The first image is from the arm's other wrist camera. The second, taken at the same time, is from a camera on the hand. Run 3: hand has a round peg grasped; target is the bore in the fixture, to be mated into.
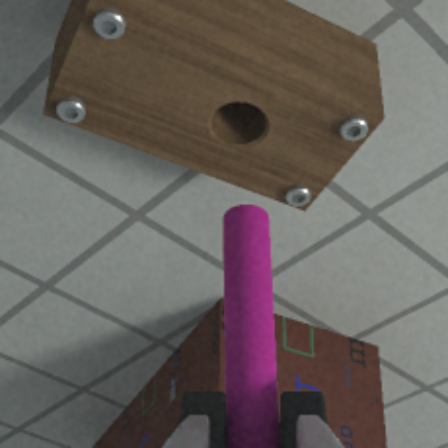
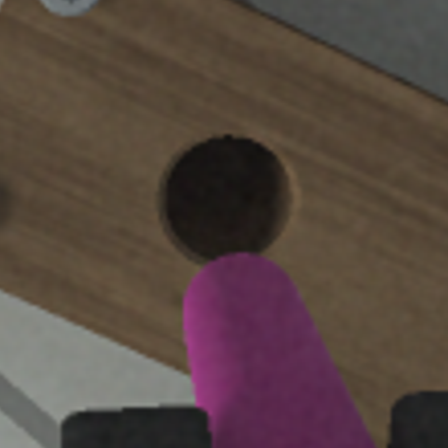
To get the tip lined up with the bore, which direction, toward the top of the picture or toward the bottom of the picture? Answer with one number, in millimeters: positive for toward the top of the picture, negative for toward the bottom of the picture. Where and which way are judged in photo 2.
+3.9

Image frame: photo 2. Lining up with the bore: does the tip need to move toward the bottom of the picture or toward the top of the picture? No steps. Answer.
Up

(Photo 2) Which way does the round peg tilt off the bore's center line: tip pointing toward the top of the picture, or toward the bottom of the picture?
Down

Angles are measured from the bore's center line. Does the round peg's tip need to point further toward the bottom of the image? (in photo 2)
No
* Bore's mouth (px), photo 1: (238, 126)
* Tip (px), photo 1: (246, 219)
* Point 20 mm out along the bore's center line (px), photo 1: (238, 186)
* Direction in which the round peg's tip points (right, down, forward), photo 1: [-0.03, -0.88, 0.47]
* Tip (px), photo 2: (241, 312)
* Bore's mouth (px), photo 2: (229, 200)
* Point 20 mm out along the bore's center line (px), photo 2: (247, 237)
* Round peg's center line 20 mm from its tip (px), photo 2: (259, 365)
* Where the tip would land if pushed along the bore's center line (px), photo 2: (212, 236)
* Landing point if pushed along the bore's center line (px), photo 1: (246, 114)

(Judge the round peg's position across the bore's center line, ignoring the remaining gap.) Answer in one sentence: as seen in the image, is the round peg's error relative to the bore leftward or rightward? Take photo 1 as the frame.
Its error is rightward.

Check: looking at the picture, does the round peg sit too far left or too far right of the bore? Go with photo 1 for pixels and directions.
Too far right
